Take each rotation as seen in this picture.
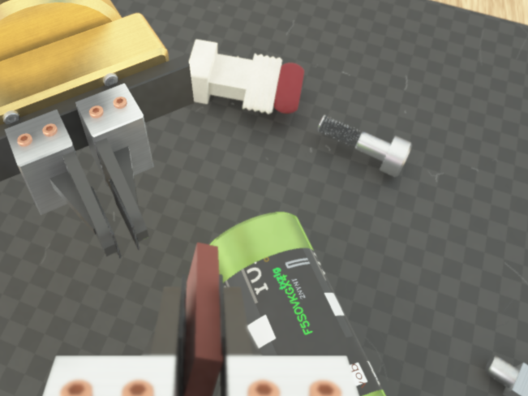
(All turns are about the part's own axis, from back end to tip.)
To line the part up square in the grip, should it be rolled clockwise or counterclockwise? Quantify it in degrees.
Counterclockwise, 13 deg

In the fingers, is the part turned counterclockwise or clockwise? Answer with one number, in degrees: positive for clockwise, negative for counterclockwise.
+13
